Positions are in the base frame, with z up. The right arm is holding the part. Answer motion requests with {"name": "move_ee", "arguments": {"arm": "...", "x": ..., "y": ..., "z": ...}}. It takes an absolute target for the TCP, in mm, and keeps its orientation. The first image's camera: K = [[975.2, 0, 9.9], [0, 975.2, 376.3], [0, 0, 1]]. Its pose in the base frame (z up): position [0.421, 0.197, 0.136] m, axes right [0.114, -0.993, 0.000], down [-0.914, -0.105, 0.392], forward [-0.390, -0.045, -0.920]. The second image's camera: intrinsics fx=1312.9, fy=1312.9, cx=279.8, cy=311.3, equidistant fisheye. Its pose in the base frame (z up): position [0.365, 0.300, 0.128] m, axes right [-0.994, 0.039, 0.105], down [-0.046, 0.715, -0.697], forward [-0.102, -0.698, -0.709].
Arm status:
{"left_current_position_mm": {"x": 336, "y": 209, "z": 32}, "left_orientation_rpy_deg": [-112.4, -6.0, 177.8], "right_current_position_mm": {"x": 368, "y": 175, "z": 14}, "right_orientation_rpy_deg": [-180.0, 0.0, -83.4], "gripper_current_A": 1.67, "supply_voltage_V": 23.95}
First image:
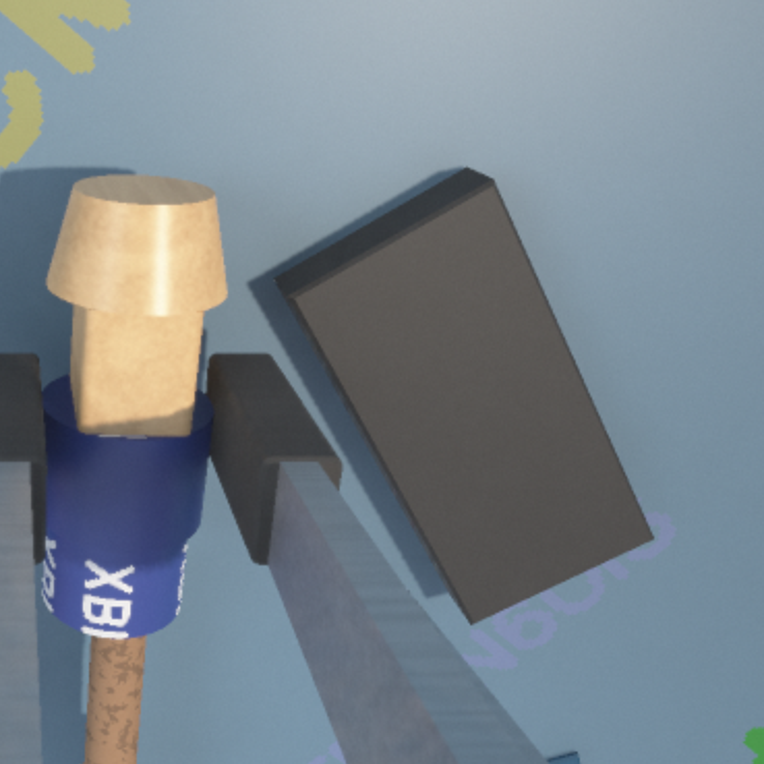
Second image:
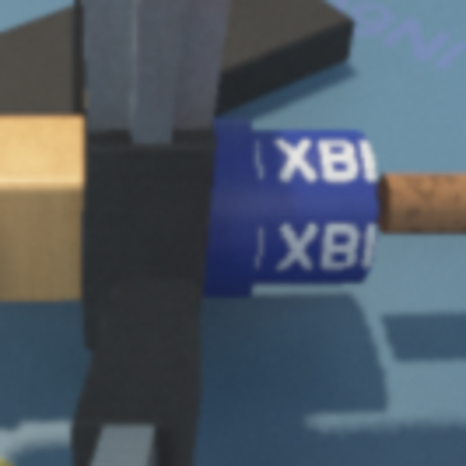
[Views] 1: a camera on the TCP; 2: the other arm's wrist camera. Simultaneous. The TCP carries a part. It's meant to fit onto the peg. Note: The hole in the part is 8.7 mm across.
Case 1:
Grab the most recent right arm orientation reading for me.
[-180.0, 0.0, -83.4]
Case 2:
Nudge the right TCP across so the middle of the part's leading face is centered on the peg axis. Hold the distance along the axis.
{"name": "move_ee", "arguments": {"arm": "right", "x": 368, "y": 173, "z": 13}}
